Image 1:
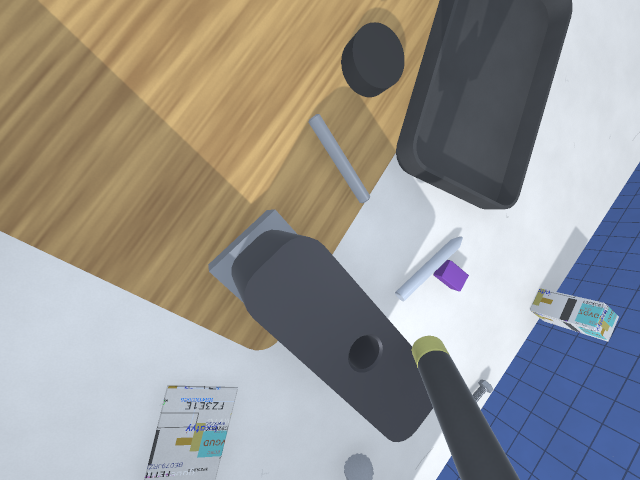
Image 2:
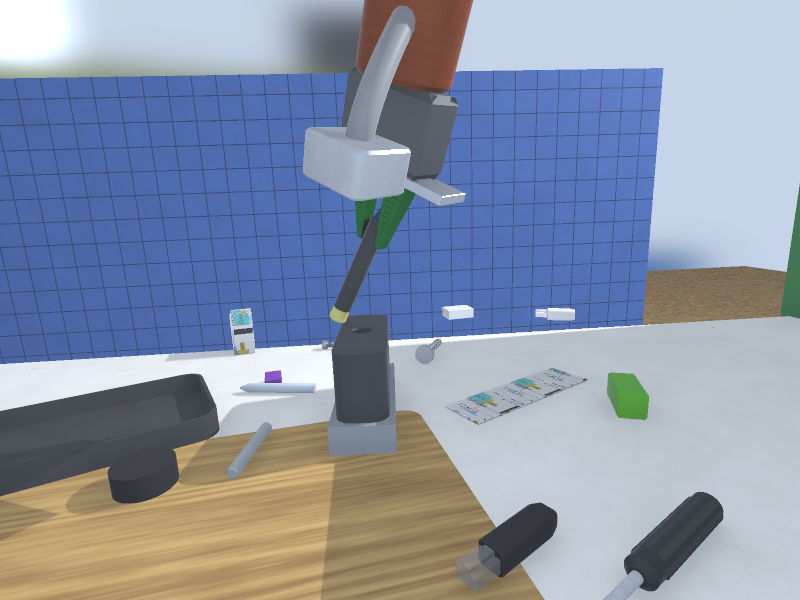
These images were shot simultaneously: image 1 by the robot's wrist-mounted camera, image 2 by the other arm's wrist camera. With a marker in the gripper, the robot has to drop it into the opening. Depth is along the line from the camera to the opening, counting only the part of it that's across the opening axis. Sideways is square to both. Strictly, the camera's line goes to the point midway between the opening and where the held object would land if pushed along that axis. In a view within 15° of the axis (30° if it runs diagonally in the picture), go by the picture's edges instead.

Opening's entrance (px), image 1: (365, 353)
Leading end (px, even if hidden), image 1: (427, 347)
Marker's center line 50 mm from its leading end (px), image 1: (485, 471)
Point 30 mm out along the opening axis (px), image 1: (415, 396)
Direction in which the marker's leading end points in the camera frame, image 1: [0.04, -0.31, 0.95]
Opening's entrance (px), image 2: (361, 330)
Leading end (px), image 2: (337, 319)
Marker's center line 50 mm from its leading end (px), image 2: (361, 262)
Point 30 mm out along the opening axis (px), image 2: (359, 290)
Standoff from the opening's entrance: 4.7 mm
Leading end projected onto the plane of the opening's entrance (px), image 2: (337, 325)
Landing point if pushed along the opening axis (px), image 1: (419, 343)
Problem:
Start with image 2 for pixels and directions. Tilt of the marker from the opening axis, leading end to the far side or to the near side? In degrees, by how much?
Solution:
Far side, 10°
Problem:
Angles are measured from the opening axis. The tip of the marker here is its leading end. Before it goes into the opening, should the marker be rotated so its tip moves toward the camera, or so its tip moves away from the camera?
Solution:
It should be rotated so its tip moves toward the camera.
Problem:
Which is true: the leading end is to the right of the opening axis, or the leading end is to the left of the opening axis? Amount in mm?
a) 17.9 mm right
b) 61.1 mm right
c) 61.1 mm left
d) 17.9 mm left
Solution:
d
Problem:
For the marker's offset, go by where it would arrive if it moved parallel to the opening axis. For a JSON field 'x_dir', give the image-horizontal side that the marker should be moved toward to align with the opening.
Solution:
right
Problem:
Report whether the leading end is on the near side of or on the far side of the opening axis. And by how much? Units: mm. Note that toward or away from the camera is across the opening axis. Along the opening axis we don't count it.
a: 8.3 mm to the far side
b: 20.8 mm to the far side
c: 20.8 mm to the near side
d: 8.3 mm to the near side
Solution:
b
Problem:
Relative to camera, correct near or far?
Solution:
Near
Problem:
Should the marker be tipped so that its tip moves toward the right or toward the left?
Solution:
Its tip should move toward the right.
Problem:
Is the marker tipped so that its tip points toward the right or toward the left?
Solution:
Its tip points toward the left.
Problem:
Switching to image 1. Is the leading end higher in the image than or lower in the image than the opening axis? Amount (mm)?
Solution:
Higher, 16.5 mm
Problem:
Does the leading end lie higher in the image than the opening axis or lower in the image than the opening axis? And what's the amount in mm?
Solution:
Higher, 16.5 mm
